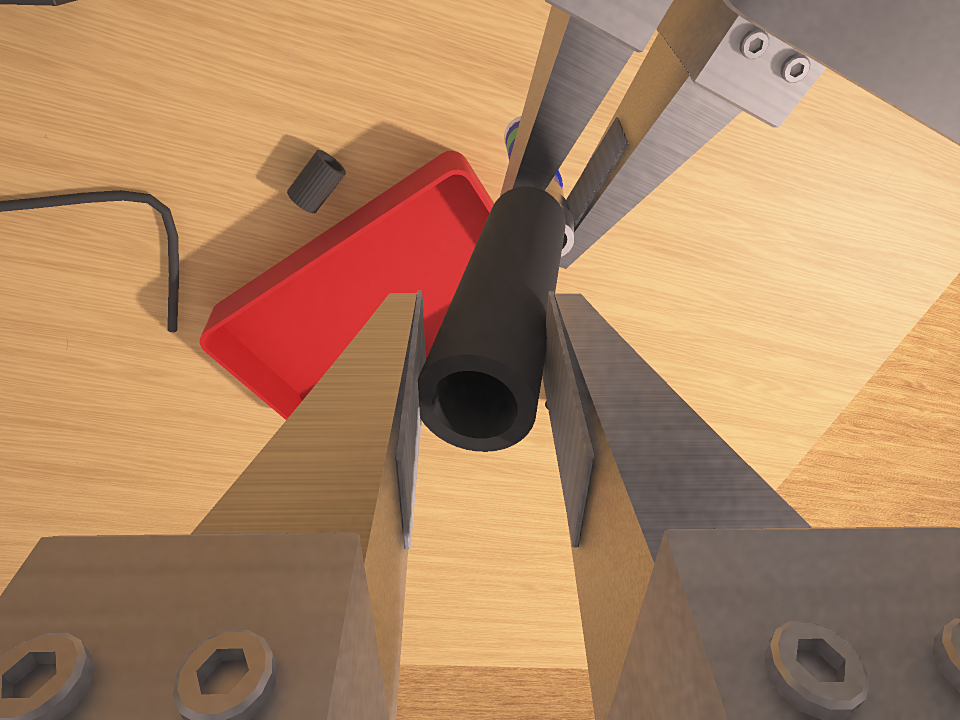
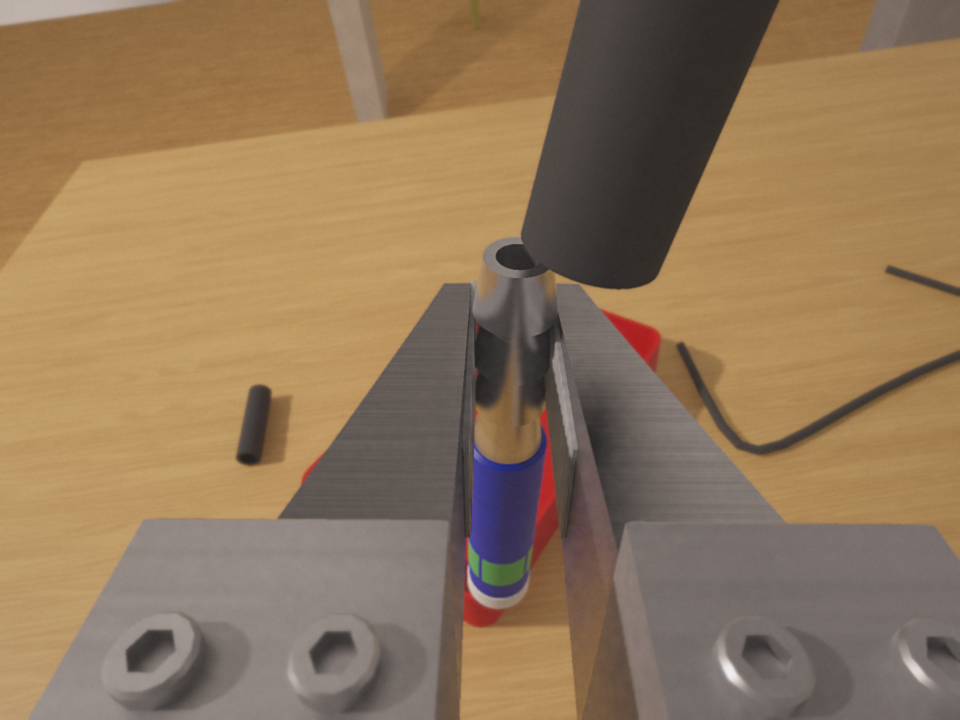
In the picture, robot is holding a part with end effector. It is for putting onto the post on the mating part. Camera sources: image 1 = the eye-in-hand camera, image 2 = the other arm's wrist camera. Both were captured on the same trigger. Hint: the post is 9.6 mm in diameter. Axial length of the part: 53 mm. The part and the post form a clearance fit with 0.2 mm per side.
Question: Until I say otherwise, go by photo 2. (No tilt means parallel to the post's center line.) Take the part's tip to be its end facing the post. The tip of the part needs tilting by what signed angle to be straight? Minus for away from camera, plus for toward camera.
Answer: -6.3°
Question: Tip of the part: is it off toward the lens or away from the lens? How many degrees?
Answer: Toward the lens, 6.3°
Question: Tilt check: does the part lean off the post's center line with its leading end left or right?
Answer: Left
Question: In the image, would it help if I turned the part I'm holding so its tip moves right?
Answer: Yes
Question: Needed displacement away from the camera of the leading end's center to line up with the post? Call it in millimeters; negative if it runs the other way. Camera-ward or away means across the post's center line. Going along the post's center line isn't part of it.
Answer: 1
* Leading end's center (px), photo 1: (527, 223)
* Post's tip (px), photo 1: (554, 240)
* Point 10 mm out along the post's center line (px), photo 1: (561, 263)
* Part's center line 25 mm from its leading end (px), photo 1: (508, 287)
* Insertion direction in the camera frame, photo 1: [-0.03, -0.59, 0.81]
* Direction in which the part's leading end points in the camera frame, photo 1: [0.17, -0.58, 0.80]
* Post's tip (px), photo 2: (518, 256)
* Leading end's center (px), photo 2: (589, 251)
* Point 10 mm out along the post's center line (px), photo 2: (524, 165)
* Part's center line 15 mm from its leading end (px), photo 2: (643, 94)
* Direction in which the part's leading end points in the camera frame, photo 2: [-0.19, 0.75, 0.63]
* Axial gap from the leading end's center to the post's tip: 2 mm
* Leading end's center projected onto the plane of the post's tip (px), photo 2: (586, 266)
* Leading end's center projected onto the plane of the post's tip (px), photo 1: (526, 219)
